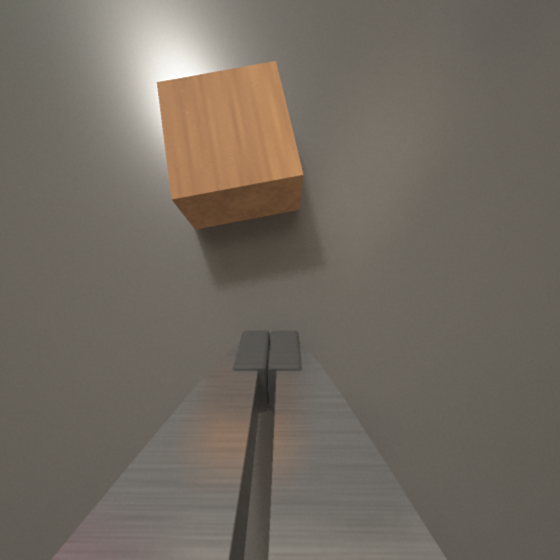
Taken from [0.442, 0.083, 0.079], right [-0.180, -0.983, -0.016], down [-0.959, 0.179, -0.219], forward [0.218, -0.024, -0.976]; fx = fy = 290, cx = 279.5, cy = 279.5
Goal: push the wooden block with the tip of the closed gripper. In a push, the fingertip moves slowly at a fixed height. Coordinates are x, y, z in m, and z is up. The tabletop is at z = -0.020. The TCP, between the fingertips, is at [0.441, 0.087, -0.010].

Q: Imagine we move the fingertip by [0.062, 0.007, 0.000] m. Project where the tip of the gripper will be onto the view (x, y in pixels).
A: [218, 173]

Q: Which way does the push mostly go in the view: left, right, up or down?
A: up

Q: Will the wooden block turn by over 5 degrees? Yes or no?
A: Yes
